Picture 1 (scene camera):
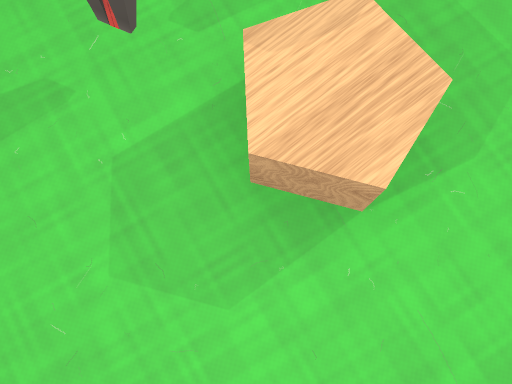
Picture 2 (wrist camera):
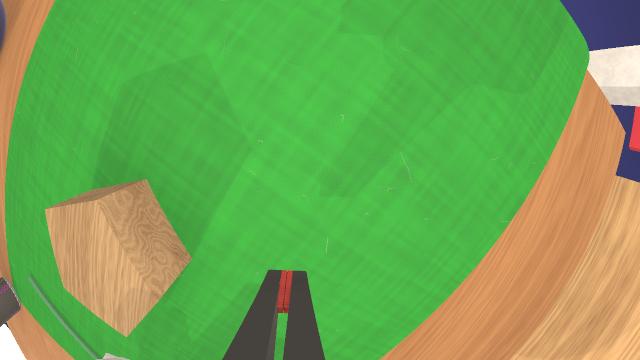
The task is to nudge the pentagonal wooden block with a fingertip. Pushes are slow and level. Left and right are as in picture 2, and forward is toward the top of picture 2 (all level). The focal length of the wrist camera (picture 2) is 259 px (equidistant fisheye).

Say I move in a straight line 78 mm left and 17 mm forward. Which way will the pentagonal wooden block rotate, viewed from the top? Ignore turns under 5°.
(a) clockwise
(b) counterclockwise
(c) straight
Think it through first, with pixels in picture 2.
The push goes from [287, 273] to [130, 229].
In picture 2, it goes mostly left.
The center of mass is at [113, 254].
The push's line passes above the center of mass.
Pushing left, above the center of mass, turns it counterclockwise.
Answer: b

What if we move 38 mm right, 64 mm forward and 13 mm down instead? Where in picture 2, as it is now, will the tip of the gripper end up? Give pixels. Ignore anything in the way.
[375, 120]

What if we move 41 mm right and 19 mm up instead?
[392, 295]

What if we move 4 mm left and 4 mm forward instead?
[278, 266]

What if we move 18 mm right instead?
[328, 273]
